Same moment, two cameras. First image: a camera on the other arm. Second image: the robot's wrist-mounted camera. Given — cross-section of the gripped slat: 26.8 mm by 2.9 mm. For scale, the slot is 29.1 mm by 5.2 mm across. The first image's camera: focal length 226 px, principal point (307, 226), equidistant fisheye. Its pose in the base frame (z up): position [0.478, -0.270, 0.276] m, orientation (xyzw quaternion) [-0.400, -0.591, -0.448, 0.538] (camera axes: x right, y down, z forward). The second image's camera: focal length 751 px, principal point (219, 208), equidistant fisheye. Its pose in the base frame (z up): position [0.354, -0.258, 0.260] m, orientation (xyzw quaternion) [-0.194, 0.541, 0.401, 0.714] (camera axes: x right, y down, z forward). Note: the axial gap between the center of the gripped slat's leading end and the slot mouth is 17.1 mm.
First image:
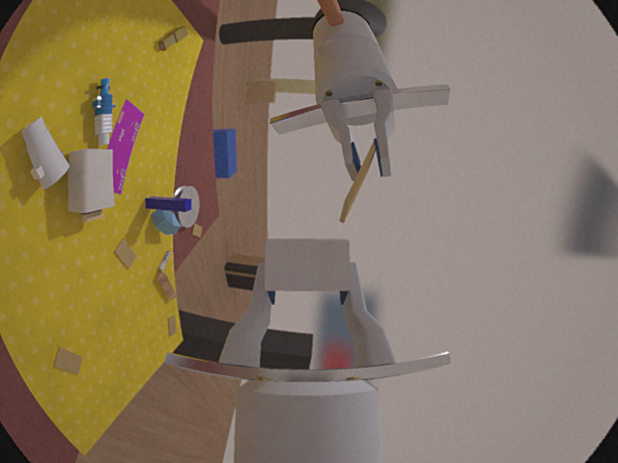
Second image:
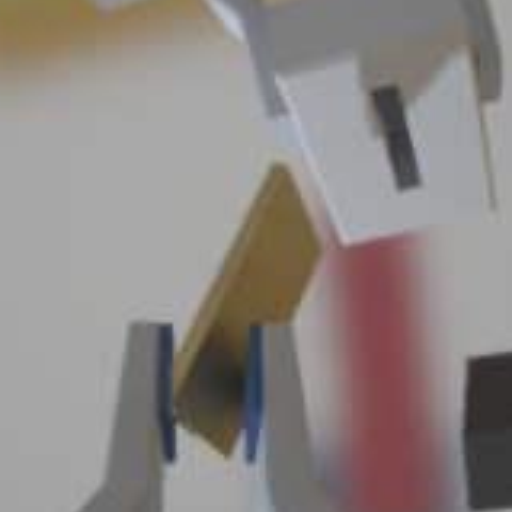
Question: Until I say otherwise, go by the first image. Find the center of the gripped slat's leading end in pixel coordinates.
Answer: (343, 213)

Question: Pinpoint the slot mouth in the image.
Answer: (307, 248)

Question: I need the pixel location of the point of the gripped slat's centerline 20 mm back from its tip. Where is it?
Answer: (358, 184)

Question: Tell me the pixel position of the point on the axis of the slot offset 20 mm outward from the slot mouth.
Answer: (307, 212)

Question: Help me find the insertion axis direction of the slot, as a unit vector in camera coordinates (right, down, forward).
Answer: [0.00, 0.96, -0.28]

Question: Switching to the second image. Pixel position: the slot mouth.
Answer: (398, 142)

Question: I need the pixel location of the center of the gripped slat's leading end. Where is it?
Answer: (300, 208)

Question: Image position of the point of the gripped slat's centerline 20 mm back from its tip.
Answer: (255, 306)

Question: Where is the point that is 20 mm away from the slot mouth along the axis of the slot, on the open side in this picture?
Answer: (416, 221)

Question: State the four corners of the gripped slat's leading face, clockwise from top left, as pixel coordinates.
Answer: (272, 161), (288, 163), (323, 250), (309, 246)

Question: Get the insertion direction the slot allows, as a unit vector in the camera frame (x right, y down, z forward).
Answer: [0.00, -0.76, 0.65]

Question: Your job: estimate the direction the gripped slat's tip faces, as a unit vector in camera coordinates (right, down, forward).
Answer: [0.42, -0.81, 0.42]

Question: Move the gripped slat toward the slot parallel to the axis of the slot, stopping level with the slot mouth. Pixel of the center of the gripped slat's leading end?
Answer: (293, 140)

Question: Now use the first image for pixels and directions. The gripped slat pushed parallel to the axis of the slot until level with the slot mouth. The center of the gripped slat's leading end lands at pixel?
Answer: (345, 245)

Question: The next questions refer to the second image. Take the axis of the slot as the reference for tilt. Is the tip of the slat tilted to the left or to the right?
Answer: The tip is tilted to the right.

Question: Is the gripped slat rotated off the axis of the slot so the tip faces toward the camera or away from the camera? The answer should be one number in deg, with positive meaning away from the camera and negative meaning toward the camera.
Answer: -6

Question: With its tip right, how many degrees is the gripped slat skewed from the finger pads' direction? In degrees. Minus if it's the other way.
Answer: 24

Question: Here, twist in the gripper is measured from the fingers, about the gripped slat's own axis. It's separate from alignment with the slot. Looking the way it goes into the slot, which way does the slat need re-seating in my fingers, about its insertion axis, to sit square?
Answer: Clockwise

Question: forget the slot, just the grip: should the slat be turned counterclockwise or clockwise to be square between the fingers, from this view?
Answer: clockwise

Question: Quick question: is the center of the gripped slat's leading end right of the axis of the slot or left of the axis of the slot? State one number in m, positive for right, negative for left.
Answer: -0.020

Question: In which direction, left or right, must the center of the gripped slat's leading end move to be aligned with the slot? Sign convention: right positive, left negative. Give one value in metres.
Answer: 0.020

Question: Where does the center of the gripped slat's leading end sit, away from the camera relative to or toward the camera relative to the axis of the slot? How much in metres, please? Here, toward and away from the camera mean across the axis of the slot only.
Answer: 0.005 m toward

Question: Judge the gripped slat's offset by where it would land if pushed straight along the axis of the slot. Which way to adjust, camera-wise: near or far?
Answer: Far.

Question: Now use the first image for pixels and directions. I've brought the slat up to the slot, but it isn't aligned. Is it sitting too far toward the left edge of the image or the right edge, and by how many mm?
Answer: The right edge, 20 mm

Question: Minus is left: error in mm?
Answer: 20 mm

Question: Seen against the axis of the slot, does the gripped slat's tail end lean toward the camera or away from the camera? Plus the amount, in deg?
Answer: 5° away

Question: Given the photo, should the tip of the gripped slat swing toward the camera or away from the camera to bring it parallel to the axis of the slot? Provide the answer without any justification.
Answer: away
